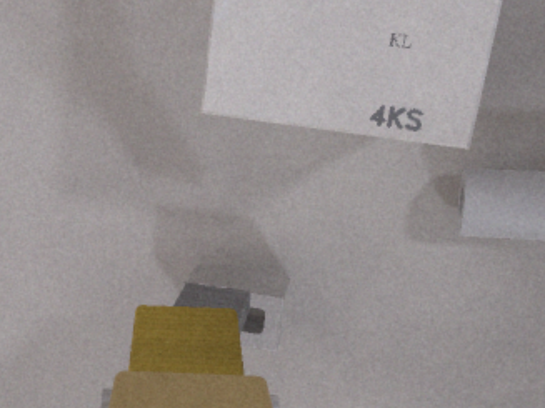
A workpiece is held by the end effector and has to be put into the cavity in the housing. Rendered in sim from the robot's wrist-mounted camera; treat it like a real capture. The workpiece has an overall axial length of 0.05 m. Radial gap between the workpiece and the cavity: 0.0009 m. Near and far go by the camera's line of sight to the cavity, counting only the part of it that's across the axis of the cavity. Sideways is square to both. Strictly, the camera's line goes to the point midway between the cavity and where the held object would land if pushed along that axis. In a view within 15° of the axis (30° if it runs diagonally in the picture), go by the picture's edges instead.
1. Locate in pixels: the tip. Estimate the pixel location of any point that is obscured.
(217, 295)
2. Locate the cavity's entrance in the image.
(229, 316)
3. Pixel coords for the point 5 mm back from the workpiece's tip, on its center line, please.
(213, 304)
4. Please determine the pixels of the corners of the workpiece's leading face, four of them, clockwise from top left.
(187, 283), (248, 292), (247, 308), (187, 298)
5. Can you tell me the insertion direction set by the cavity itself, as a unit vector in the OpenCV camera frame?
[0.26, -0.31, 0.92]
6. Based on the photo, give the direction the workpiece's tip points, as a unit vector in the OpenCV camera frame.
[0.26, -0.41, 0.87]
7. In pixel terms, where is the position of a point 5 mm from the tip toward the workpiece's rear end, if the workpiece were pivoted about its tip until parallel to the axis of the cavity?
(213, 302)
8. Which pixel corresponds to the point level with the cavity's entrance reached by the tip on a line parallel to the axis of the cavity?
(224, 284)
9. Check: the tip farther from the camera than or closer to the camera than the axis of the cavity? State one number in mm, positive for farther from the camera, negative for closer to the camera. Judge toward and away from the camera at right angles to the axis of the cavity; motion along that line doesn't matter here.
-7.4
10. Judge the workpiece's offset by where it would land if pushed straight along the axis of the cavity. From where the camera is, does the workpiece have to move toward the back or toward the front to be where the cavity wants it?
back
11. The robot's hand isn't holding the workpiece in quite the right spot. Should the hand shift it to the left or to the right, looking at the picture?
It should shift it to the right.
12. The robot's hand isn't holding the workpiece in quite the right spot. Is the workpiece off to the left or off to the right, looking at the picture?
It's off to the left.
